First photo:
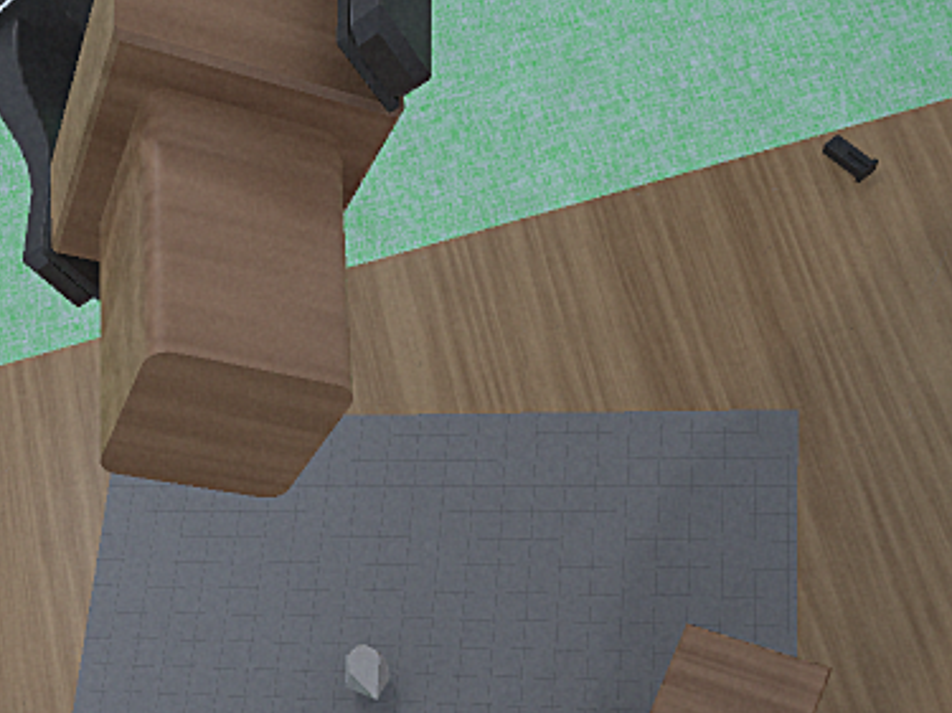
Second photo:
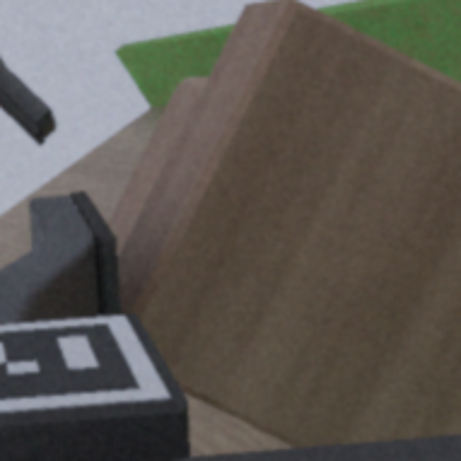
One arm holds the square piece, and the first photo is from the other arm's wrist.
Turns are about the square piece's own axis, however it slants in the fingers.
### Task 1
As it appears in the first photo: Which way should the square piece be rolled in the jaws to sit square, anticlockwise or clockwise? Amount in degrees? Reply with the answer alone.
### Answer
31 deg clockwise
